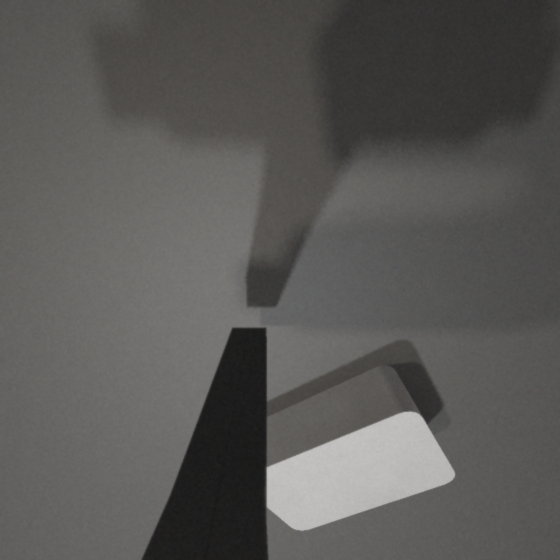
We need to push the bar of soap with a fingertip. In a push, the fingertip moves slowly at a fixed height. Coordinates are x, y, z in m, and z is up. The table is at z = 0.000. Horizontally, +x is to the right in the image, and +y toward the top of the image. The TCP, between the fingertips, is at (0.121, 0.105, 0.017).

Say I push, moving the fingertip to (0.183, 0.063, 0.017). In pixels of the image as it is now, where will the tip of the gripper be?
(398, 417)

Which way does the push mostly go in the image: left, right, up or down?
right

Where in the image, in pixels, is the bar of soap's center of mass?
(341, 451)

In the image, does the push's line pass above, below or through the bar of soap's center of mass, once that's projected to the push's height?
Above it

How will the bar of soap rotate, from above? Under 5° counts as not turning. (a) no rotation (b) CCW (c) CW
c

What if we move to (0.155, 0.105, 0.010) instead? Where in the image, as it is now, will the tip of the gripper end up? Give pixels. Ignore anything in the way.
(338, 328)

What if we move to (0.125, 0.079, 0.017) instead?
(263, 391)

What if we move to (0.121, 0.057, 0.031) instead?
(252, 462)
